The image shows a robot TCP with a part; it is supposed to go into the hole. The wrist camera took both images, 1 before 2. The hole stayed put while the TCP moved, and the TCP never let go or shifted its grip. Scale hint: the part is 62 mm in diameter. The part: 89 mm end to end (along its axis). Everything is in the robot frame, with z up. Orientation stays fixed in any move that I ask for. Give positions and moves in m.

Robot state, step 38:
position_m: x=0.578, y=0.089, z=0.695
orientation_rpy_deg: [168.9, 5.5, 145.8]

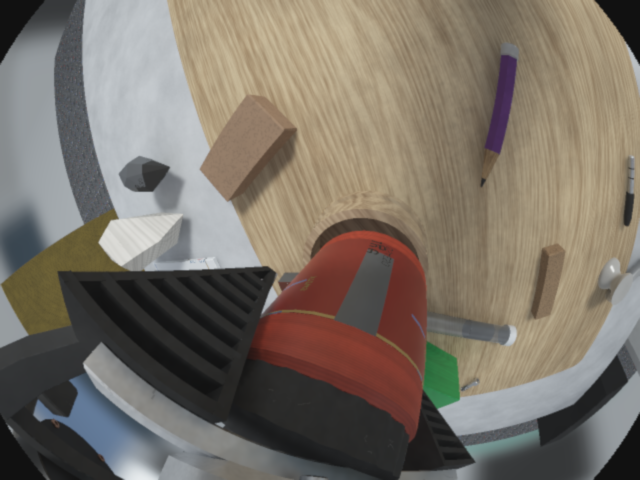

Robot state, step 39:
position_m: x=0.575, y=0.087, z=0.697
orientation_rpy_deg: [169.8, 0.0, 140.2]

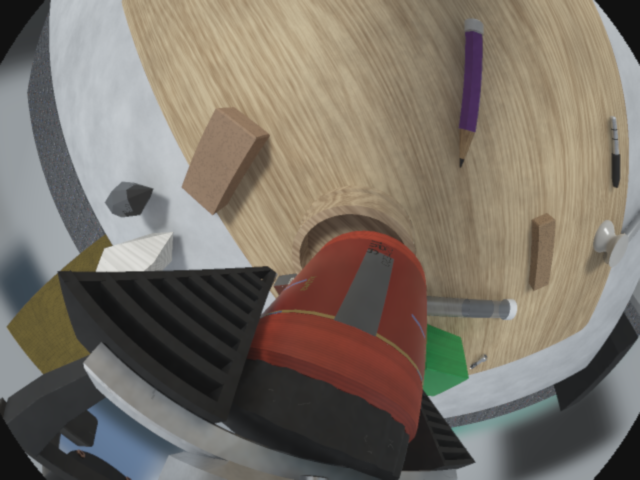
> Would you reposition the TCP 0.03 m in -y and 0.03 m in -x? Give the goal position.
x=0.545, y=0.057, z=0.697
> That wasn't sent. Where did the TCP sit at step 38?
x=0.578, y=0.089, z=0.695
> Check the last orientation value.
[169.8, 0.0, 140.2]
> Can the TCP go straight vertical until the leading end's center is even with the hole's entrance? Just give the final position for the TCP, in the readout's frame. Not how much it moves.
x=0.575, y=0.087, z=0.685
